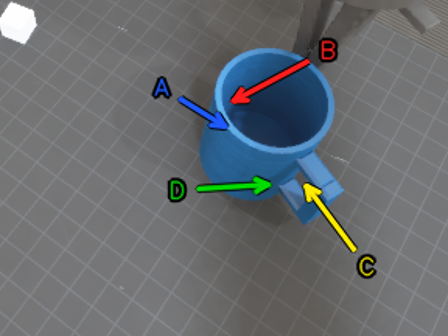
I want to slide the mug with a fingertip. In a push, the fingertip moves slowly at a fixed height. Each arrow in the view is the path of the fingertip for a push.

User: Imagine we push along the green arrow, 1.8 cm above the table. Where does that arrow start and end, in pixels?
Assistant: From (198, 188) to (268, 184)

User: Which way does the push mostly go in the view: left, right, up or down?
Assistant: right

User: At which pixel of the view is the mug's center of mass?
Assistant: (264, 139)

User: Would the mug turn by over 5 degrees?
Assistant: Yes
